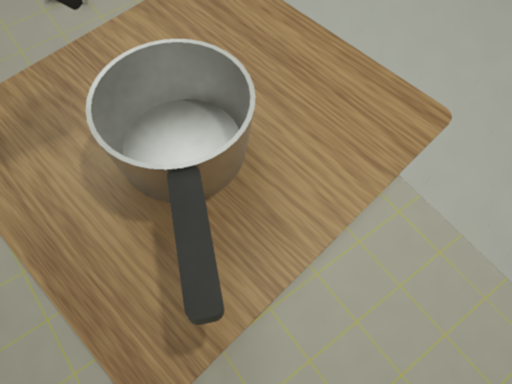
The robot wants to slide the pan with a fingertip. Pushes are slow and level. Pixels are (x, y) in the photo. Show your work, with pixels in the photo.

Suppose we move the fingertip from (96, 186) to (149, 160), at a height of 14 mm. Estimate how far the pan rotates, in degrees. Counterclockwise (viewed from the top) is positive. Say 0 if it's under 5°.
Center of mass: (180, 136)
The line of the push goes through the center of mass.
That leaves almost no lever to turn it.
Answer: 0
